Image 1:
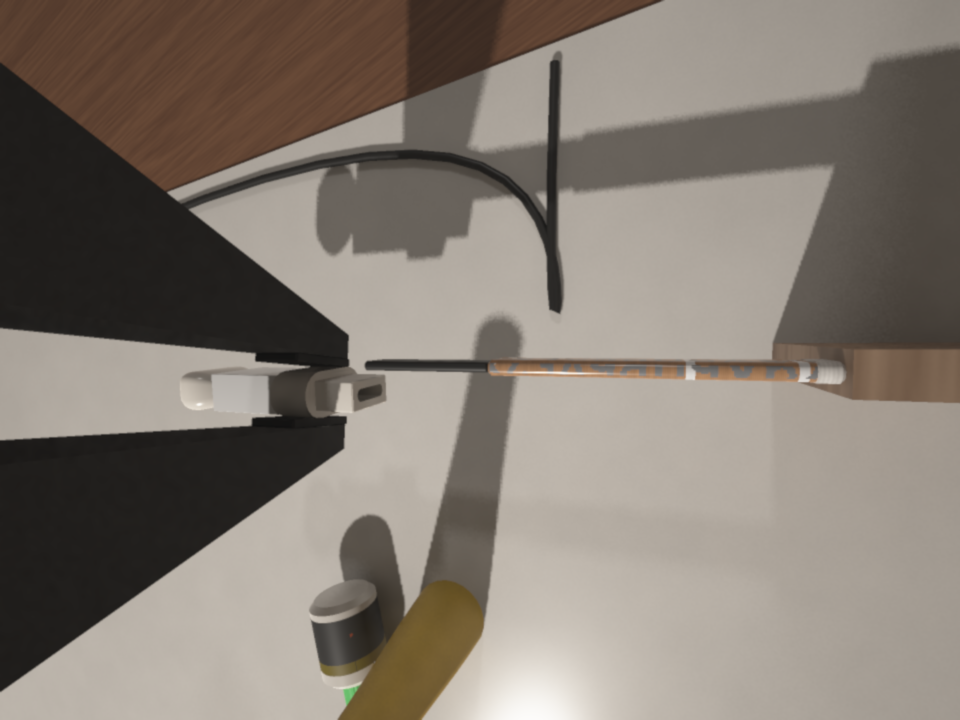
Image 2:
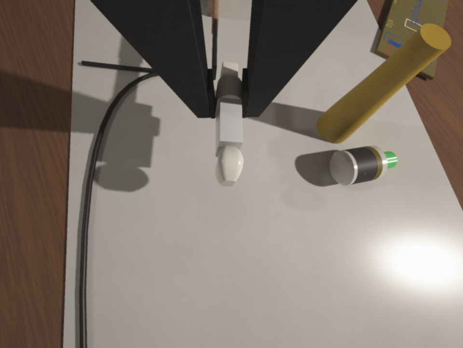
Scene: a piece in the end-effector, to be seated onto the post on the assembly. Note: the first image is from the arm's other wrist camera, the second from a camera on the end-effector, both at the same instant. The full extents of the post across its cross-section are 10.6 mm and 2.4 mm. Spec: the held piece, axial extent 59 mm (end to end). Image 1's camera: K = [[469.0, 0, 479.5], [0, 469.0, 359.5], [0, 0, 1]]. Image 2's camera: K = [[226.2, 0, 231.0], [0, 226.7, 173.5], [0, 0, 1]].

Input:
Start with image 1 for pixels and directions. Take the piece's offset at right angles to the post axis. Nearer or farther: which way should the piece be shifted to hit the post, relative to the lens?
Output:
Farther
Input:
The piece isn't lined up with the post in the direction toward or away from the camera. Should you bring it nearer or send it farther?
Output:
Farther
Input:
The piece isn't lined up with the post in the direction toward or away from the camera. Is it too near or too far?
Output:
Too near
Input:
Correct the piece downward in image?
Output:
No
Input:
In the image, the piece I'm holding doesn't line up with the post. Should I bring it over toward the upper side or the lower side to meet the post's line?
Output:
upper
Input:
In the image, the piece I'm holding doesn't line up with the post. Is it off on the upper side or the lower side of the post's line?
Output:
lower
